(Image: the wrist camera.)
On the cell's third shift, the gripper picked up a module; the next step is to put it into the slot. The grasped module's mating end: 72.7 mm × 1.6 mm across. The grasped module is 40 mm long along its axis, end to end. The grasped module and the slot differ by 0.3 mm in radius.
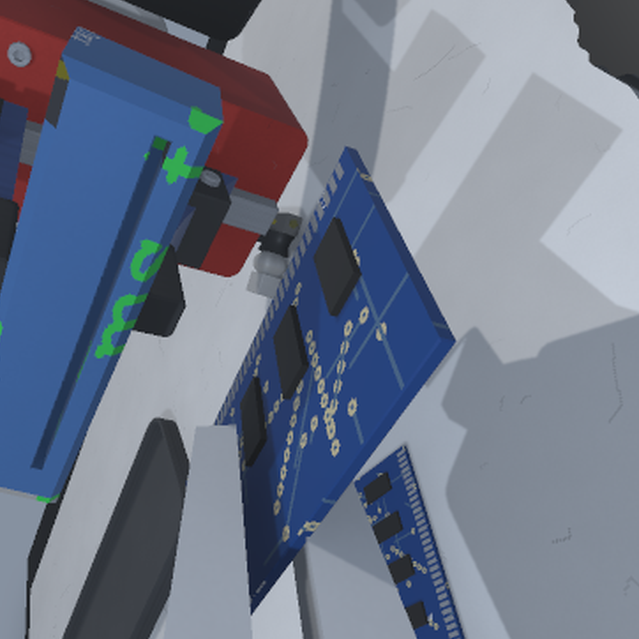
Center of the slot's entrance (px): [86, 339]

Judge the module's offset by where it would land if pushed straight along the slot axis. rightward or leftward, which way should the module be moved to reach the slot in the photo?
leftward

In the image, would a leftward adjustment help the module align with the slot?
Yes

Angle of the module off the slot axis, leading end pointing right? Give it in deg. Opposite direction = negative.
0.0
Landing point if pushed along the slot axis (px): [252, 344]

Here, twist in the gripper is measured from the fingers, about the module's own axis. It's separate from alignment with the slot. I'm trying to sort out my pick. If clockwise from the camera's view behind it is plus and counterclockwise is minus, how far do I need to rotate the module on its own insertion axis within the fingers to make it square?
-20.6°
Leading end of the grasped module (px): [253, 349]
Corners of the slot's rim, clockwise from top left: [153, 143], [169, 149], [43, 468], [32, 465]
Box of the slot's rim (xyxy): [32, 143, 169, 468]

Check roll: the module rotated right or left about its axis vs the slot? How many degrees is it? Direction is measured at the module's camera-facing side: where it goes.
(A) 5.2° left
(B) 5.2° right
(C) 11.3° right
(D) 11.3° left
A

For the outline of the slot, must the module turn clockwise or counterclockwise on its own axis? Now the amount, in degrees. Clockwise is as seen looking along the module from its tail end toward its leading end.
Clockwise, 5.2°
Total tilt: 0.0°
